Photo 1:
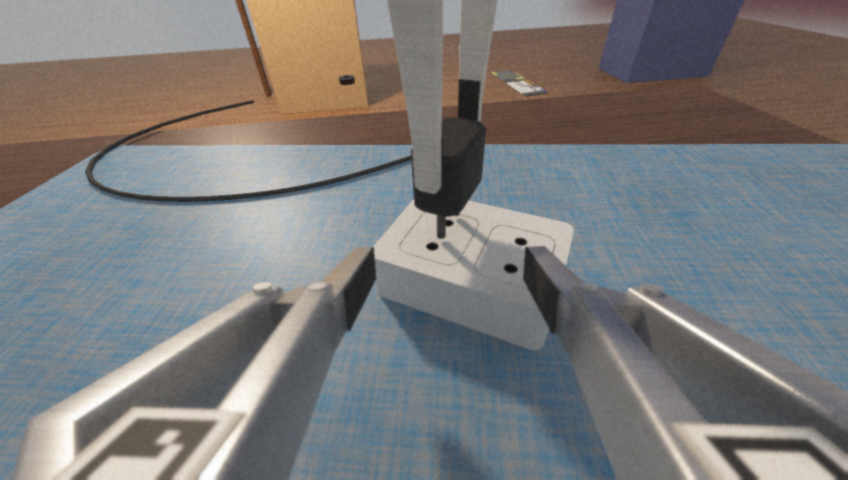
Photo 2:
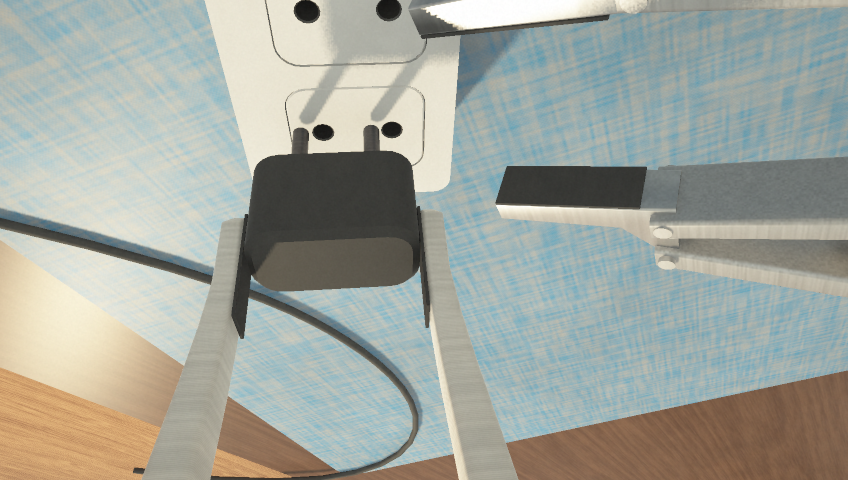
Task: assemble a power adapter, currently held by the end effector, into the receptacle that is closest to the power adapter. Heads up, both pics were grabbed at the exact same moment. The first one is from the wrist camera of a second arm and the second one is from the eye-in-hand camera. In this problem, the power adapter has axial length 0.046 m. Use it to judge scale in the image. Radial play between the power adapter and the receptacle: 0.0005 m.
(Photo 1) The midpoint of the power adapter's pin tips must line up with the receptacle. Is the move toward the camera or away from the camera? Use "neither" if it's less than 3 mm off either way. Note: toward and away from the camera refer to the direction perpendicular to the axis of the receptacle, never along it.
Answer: Toward
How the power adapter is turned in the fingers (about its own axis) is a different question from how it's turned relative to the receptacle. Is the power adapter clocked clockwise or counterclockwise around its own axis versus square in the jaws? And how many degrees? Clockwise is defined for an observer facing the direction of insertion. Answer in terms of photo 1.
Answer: 0.0°
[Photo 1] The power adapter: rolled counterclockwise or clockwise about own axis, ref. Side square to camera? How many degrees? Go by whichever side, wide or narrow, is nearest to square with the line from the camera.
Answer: Clockwise, 21.2°
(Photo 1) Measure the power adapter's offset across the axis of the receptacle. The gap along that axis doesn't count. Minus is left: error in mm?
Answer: 4.1 mm
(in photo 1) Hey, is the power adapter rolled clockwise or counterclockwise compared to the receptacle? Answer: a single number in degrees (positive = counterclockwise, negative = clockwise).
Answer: 0.0
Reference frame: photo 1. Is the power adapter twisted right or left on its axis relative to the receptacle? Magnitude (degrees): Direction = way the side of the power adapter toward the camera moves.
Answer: 0.0°
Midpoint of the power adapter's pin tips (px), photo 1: [448, 225]
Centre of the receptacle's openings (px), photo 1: [440, 234]
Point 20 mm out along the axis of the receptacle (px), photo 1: [440, 199]
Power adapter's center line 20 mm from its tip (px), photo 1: [449, 190]
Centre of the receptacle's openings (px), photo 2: [357, 131]
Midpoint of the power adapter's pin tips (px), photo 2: [336, 131]
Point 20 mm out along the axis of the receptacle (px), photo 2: [358, 182]
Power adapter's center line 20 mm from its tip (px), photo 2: [335, 183]
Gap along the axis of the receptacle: 1.9 mm
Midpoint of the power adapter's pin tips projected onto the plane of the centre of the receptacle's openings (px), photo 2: [336, 126]
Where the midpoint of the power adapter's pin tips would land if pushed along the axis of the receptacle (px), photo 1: [448, 228]
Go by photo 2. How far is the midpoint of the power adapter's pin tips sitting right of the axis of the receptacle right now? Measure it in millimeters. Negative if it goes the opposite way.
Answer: -5.9
